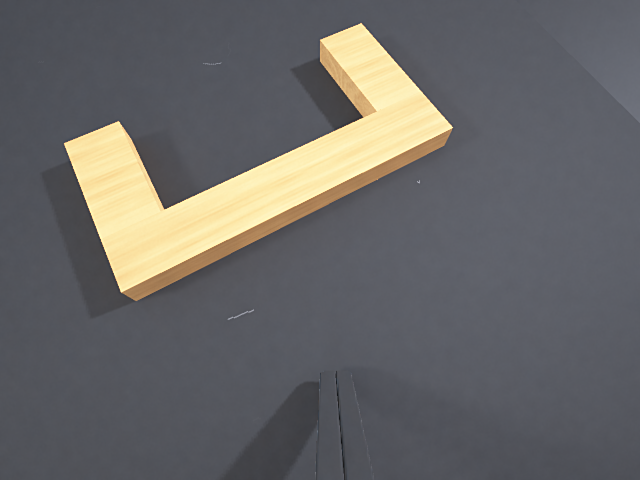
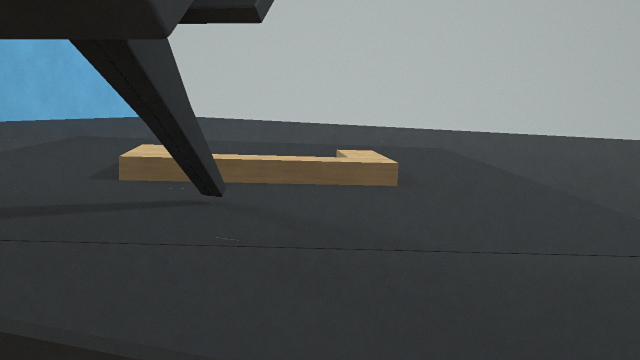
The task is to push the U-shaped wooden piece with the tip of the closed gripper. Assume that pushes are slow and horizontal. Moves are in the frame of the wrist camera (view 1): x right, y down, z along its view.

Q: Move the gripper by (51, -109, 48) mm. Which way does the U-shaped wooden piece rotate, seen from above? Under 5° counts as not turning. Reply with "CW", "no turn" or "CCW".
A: CCW

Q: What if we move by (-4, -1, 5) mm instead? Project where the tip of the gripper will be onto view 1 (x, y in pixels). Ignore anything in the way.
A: (322, 366)
